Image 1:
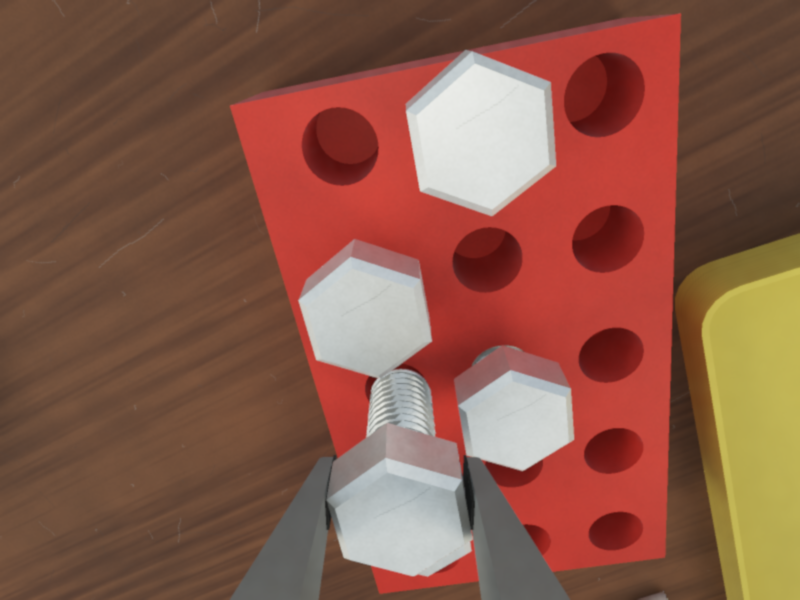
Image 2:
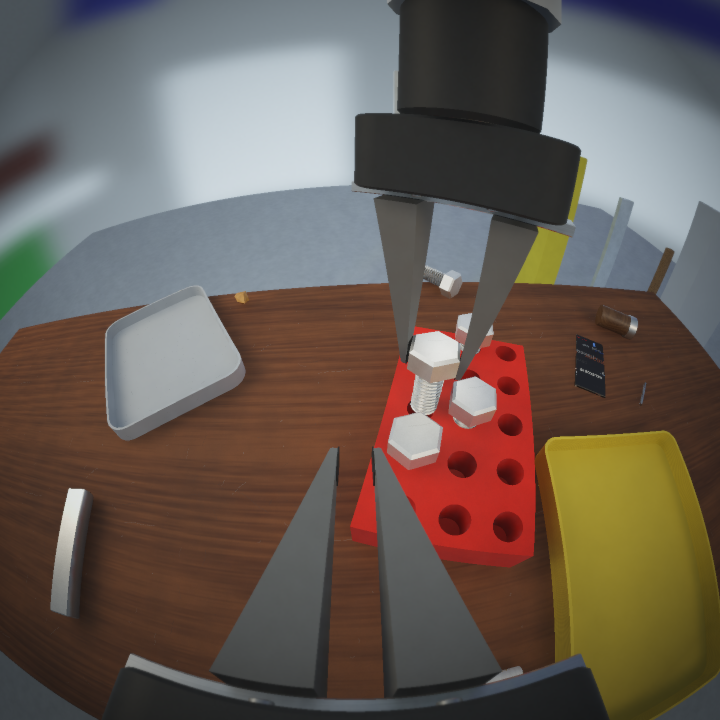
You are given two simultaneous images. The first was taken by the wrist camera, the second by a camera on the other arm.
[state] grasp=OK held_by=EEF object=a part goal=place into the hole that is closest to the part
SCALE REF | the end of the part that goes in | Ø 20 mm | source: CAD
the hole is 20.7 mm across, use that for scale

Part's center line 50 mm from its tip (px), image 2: (434, 353)
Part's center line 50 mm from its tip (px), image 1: (400, 506)
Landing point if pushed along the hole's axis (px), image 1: (400, 387)
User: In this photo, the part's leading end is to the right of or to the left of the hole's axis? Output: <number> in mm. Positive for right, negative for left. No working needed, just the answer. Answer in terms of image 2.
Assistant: 2
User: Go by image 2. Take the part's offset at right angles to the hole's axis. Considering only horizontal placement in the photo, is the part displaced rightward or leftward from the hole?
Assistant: It's displaced rightward.
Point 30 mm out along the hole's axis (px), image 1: (395, 451)
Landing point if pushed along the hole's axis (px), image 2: (423, 408)
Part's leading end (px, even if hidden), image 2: (423, 405)
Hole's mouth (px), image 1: (396, 389)
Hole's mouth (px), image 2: (420, 408)
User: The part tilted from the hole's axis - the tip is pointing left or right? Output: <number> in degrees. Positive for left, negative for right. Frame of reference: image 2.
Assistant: 0
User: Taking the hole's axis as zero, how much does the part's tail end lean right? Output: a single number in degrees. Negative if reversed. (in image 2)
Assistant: 0
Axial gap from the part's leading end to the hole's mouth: 4 mm
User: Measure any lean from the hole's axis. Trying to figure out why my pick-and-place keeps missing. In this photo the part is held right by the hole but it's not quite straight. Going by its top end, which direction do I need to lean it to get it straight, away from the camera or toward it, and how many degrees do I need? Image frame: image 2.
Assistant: Toward the camera, 3°
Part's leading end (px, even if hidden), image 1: (400, 394)
